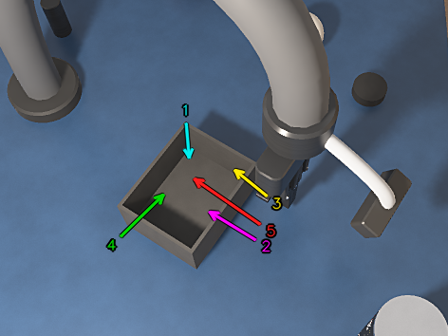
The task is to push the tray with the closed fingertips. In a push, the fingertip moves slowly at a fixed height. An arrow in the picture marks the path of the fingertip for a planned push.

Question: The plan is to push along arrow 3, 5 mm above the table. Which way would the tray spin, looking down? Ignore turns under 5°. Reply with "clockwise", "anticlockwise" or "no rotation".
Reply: anticlockwise
